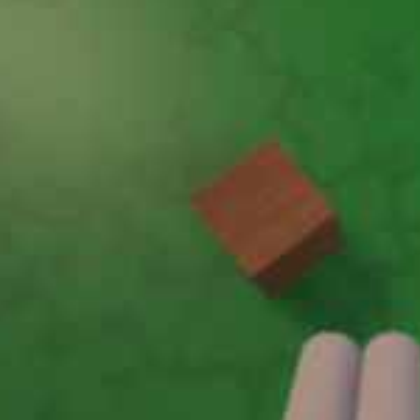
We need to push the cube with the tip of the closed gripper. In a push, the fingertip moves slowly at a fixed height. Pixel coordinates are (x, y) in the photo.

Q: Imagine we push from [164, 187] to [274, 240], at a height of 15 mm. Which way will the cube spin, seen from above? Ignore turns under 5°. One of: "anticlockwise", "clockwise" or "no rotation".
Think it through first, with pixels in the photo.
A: In the photo, it goes mostly right.
The center of mass is at [270, 221].
The push's line passes below the center of mass.
Pushing right, below the center of mass, turns it counterclockwise.
Answer: anticlockwise
